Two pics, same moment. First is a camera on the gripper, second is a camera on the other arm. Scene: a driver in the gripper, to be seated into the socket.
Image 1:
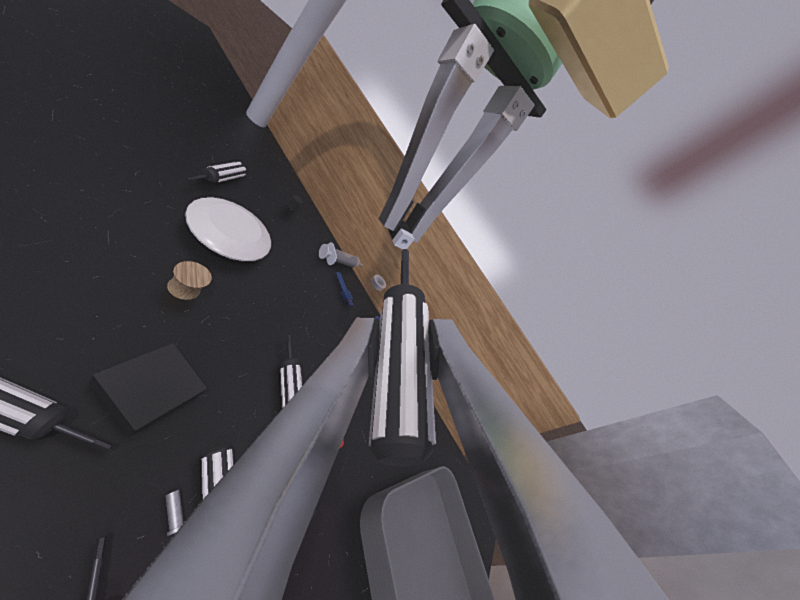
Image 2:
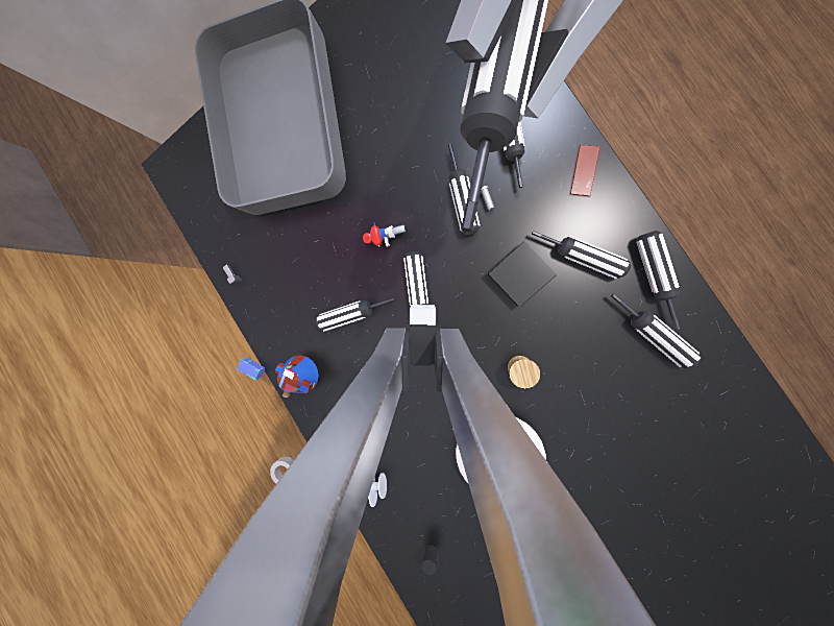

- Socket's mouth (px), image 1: [404, 242]
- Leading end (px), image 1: [405, 251]
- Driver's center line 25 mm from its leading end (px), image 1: [404, 281]
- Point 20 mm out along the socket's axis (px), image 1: [412, 259]
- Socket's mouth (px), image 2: [422, 307]
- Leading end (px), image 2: [466, 230]
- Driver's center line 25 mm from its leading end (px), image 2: [480, 163]
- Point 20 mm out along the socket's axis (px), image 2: [423, 257]
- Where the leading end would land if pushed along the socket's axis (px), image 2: [463, 311]
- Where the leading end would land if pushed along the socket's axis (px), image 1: [393, 223]
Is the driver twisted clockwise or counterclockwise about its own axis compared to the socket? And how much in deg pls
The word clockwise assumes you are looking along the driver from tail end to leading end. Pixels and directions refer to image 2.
Unclear from this view: somewhere between 14° clockwise and 25° counterclockwise. A closer look or another angle would help.
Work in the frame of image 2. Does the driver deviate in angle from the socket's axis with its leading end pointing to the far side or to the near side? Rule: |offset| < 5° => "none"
Near side
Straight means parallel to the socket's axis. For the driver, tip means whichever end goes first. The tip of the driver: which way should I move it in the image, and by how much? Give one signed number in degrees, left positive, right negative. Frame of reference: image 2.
-11°
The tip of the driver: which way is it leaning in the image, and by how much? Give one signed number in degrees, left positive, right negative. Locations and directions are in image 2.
11°
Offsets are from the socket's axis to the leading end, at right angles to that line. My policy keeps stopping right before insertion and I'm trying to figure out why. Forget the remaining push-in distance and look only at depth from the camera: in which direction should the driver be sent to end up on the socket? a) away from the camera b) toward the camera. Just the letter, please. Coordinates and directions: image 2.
a
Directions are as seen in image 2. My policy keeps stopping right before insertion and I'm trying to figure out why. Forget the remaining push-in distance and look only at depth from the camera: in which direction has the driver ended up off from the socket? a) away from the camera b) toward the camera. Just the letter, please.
b
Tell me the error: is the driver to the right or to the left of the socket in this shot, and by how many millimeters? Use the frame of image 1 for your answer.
To the left, 1.9 millimeters
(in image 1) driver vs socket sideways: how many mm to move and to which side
1.9 mm, right
